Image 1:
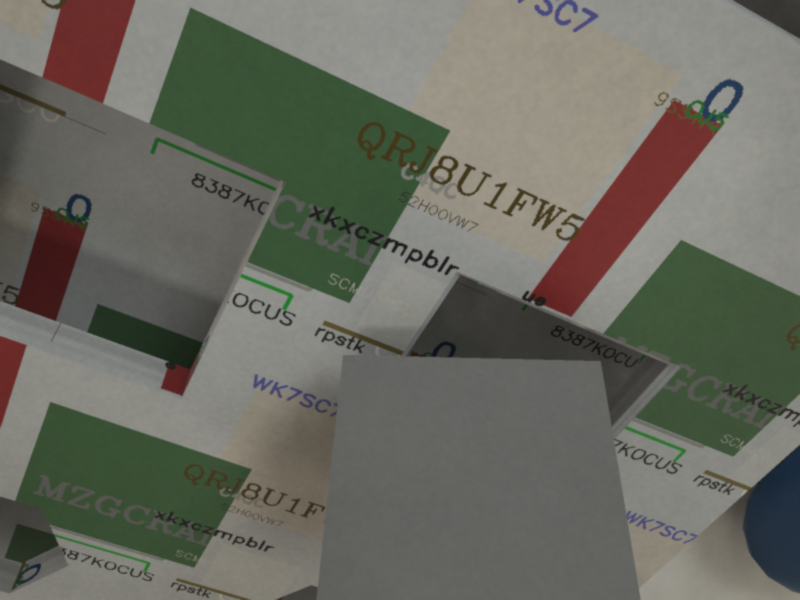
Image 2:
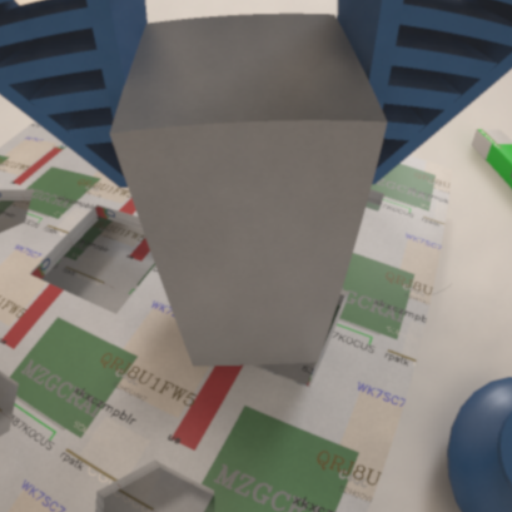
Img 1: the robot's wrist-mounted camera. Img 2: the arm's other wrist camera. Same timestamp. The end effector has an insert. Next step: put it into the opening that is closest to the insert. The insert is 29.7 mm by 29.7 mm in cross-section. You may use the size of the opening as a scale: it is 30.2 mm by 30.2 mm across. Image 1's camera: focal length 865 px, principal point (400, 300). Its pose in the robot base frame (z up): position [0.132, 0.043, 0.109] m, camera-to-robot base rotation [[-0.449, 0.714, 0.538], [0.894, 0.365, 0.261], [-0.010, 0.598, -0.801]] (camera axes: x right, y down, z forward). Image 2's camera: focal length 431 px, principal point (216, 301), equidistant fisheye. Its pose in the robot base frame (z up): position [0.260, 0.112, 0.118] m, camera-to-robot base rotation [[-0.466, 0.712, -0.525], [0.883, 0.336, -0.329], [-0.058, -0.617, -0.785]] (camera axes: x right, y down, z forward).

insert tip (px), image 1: (464, 434)
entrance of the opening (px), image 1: (505, 407)
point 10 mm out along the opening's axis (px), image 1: (512, 464)
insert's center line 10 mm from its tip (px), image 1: (466, 502)
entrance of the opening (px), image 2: (274, 314)
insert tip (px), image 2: (253, 309)
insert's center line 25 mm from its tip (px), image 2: (252, 250)
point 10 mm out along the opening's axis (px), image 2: (276, 290)
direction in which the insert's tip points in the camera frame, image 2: [0.09, 0.49, 0.87]
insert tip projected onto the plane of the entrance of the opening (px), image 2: (253, 318)
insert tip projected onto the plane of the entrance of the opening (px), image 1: (463, 413)

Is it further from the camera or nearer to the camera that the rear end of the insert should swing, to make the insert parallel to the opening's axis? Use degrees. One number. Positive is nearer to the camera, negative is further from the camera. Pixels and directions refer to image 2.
-9

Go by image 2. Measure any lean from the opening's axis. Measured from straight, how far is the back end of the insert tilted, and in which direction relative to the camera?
9°, toward the camera

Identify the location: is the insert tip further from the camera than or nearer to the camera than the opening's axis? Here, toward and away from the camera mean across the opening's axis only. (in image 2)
nearer

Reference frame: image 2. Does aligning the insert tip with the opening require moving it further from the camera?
yes

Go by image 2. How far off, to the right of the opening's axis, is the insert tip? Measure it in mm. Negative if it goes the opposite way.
-5.3

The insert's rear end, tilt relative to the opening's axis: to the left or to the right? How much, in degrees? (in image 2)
1° left

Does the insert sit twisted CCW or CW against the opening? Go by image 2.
It sits twisted 27° CCW.

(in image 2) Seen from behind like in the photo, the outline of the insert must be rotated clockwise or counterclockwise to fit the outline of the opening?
clockwise

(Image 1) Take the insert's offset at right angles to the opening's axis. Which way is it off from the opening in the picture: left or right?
Left

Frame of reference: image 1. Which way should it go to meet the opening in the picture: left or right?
Right
